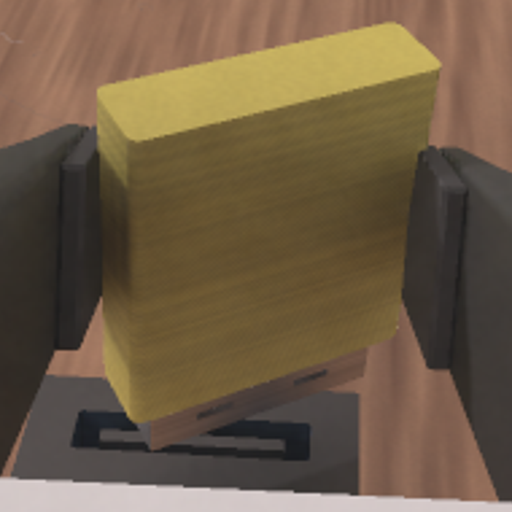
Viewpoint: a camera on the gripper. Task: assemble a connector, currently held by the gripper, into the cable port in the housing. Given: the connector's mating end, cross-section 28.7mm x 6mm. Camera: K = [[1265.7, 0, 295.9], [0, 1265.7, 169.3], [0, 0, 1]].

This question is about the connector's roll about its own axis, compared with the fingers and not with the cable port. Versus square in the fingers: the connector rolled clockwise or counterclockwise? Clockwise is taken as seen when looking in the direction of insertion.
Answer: counterclockwise
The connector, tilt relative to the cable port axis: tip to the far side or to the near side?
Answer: far side
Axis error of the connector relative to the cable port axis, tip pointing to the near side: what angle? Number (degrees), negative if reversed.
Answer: -5
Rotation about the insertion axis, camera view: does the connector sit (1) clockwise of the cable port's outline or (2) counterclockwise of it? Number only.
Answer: 2
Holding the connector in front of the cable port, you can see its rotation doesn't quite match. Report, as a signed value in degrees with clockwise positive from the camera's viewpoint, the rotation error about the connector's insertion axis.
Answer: -31 degrees
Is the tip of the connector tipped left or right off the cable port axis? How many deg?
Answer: left, 2°
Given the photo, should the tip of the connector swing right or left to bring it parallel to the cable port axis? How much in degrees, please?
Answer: right, 2°
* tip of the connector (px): (251, 396)
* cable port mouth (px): (192, 435)
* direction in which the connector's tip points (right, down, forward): [-0.07, 0.79, 0.61]
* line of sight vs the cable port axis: 45°
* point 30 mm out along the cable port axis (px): (191, 239)
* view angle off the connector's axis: 42°
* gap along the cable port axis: 6 mm
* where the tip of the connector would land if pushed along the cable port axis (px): (249, 434)
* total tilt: 5°
